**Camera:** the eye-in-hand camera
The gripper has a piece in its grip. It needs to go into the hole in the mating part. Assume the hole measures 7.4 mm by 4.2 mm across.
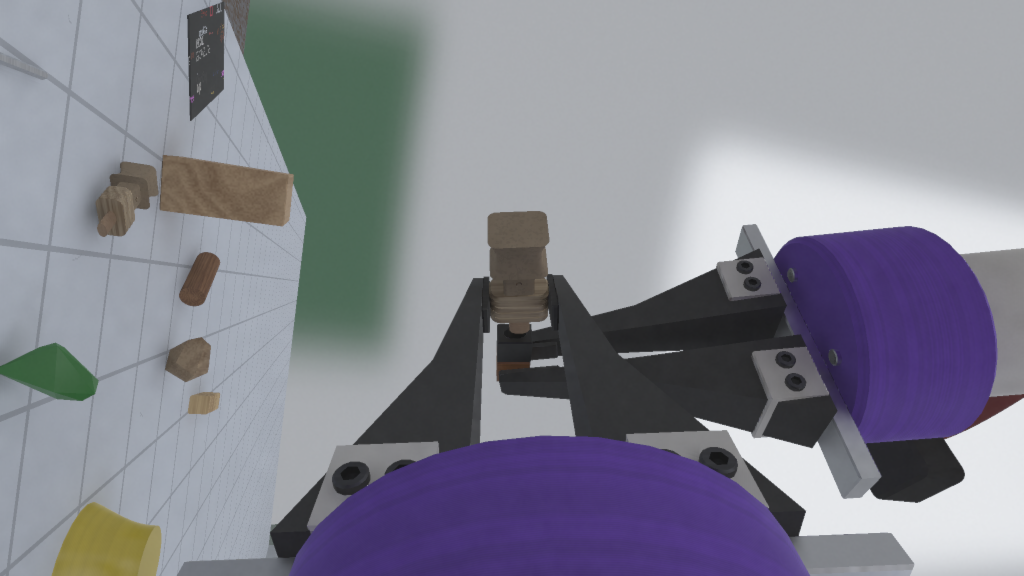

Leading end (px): [519, 329]
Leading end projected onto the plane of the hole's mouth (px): [519, 335]
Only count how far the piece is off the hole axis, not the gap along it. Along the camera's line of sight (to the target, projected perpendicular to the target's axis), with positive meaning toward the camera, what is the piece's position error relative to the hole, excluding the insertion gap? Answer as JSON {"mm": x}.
{"mm": 0.7}
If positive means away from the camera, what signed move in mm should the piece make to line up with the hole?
+0.7 mm
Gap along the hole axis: 2.9 mm
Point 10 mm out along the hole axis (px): [516, 313]
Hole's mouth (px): [514, 333]
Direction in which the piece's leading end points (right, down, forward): [0.02, 0.67, 0.74]
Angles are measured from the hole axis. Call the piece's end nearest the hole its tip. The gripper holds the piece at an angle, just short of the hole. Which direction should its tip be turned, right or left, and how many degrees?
Left, 3 degrees
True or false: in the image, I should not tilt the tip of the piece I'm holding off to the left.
False
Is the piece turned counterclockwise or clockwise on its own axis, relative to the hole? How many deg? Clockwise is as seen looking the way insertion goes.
0°
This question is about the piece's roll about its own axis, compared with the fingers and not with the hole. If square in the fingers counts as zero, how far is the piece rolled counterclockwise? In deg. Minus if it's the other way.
0
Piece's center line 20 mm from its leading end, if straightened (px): [522, 288]
